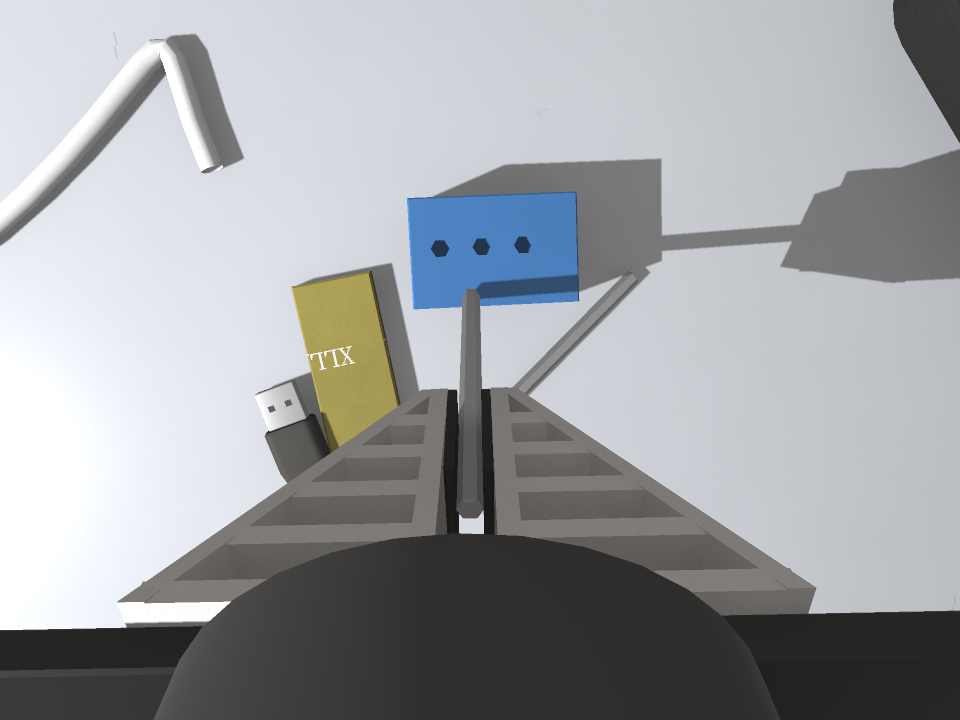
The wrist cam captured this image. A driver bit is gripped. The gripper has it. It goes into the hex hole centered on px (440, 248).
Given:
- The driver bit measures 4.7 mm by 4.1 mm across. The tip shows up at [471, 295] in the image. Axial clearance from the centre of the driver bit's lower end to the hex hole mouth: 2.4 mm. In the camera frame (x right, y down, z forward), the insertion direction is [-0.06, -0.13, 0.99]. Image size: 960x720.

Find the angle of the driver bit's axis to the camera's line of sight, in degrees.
24 degrees

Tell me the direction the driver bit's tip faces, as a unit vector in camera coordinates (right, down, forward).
[-0.01, -0.49, 0.87]

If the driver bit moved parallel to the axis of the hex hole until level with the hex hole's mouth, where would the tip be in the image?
[470, 295]

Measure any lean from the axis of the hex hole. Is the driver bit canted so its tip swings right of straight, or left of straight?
Right

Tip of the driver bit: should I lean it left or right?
Left.

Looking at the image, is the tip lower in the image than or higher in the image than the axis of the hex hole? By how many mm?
Lower, 13 mm

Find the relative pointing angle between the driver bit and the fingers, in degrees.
0 degrees

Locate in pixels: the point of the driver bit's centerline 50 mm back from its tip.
[470, 397]

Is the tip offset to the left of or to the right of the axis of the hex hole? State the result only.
Right

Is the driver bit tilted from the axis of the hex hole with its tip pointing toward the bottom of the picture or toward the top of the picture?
Up

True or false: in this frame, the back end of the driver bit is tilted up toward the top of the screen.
False
